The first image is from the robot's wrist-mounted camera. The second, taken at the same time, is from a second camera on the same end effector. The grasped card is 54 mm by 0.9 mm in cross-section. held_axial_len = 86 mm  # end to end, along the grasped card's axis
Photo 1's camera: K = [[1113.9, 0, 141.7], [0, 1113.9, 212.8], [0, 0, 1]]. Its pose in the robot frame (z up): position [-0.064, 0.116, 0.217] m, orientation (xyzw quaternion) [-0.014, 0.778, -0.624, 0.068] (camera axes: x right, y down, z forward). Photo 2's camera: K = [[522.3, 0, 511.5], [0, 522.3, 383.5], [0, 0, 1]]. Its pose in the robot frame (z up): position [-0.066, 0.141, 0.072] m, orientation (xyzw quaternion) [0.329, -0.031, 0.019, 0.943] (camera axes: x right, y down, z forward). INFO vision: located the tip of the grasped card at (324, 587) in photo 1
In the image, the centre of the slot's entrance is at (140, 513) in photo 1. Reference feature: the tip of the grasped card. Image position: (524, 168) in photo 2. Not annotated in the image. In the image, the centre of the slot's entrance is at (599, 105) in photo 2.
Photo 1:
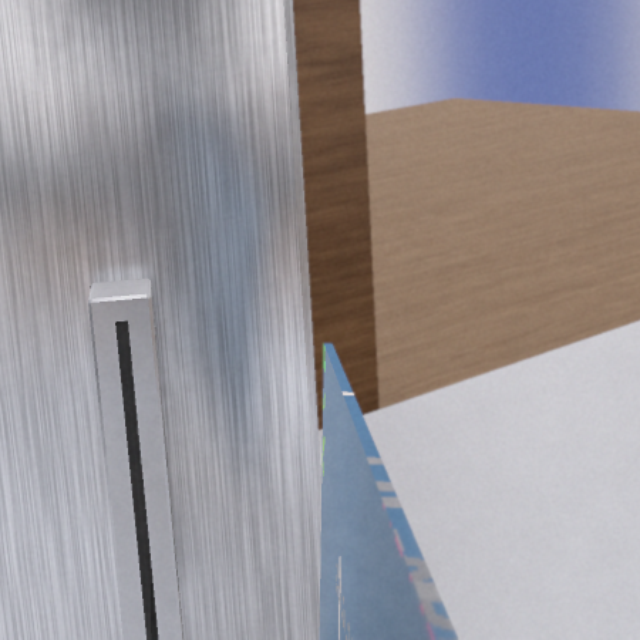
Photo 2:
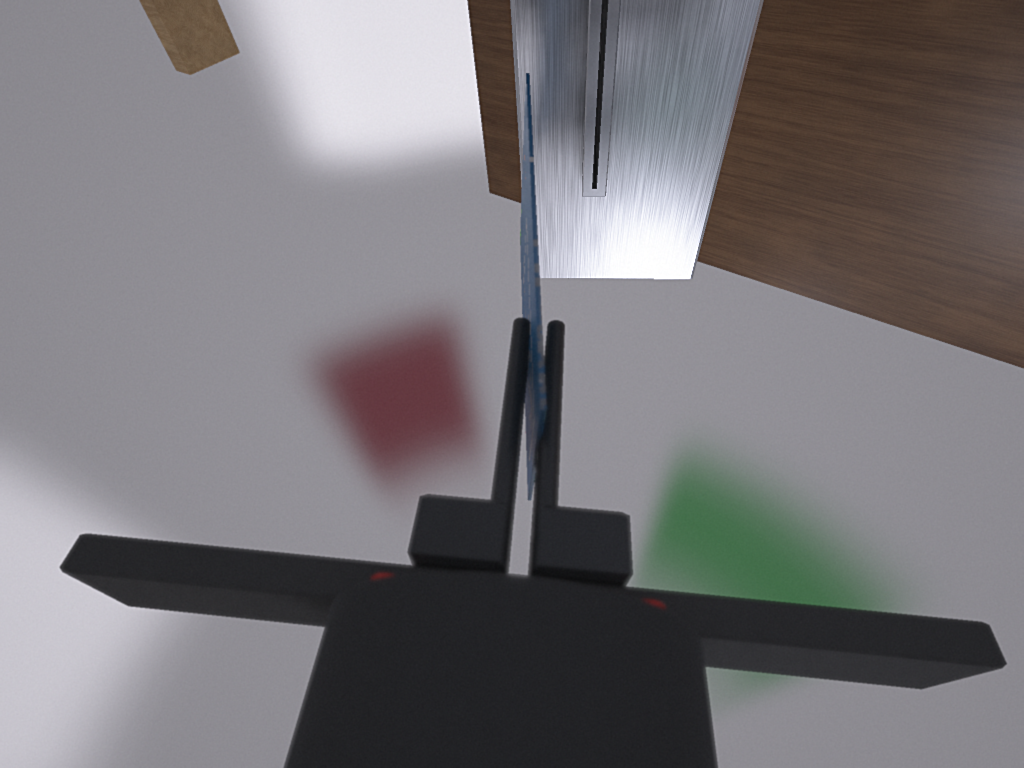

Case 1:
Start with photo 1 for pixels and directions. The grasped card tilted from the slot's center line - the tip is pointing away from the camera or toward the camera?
Away

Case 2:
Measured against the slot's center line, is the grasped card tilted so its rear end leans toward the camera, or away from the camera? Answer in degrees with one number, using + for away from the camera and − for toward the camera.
-11

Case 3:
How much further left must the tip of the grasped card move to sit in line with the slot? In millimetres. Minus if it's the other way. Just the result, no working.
20.9

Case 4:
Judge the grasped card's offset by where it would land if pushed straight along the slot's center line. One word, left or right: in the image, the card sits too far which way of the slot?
right

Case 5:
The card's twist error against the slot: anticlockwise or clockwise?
The twist error is clockwise.

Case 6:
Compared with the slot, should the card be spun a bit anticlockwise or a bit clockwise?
anticlockwise

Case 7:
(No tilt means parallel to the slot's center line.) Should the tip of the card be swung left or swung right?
It should be swung left.

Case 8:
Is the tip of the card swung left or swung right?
It's swung right.

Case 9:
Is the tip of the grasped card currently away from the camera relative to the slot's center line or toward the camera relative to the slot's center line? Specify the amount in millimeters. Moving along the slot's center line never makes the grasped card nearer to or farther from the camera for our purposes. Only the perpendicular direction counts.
2.7 mm toward
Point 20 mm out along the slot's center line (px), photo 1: (139, 594)
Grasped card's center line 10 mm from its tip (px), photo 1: (329, 623)
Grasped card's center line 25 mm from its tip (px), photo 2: (526, 236)
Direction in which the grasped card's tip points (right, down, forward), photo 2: [-0.02, -0.89, 0.46]
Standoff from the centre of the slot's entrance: 28.0 mm
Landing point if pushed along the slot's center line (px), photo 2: (530, 120)
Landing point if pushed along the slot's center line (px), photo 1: (291, 475)

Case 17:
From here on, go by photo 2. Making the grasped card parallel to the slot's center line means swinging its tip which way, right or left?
Right
